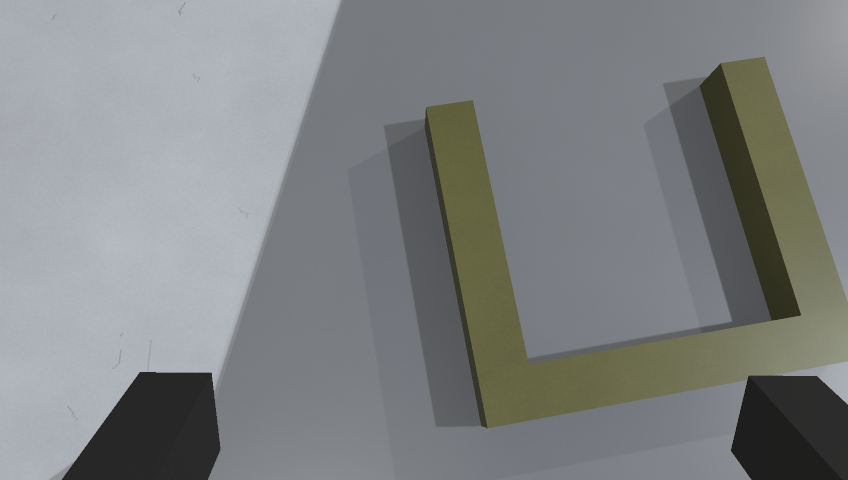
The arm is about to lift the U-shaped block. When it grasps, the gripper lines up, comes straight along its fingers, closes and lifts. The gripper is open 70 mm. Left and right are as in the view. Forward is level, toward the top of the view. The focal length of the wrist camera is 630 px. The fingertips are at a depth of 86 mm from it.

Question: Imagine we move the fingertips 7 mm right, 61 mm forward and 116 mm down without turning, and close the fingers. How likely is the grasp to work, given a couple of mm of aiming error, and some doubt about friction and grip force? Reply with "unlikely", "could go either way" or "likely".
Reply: likely

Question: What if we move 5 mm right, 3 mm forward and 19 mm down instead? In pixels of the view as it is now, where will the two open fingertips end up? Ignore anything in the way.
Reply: (284, 384) and (702, 386)

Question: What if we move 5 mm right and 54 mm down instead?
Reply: (315, 402) and (632, 403)

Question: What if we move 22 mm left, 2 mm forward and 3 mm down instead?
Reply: (70, 389) and (569, 392)

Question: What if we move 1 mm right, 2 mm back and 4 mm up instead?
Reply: (218, 419) and (759, 420)

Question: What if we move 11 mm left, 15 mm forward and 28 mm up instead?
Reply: (41, 252) and (750, 259)

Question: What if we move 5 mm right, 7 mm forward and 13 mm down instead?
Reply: (279, 360) and (718, 363)
